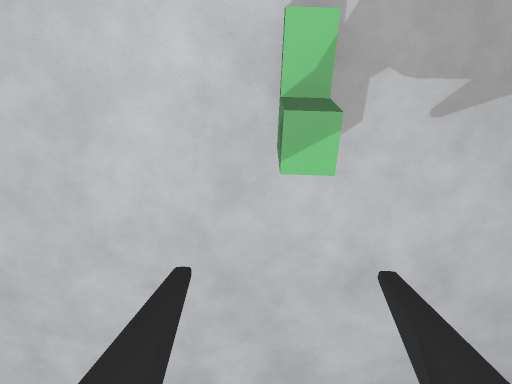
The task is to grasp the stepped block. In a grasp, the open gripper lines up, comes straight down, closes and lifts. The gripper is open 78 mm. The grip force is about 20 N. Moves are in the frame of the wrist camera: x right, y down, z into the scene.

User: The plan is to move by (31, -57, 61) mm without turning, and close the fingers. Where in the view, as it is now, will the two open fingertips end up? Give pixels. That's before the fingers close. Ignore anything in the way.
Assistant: (262, 153) and (392, 154)

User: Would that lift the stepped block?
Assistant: Yes.

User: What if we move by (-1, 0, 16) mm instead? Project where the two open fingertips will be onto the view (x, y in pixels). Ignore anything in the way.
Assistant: (196, 263) and (364, 266)

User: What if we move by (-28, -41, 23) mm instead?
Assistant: (143, 175) and (302, 178)

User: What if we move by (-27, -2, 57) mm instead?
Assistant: (165, 244) and (297, 246)

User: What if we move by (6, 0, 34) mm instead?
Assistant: (215, 255) and (365, 258)
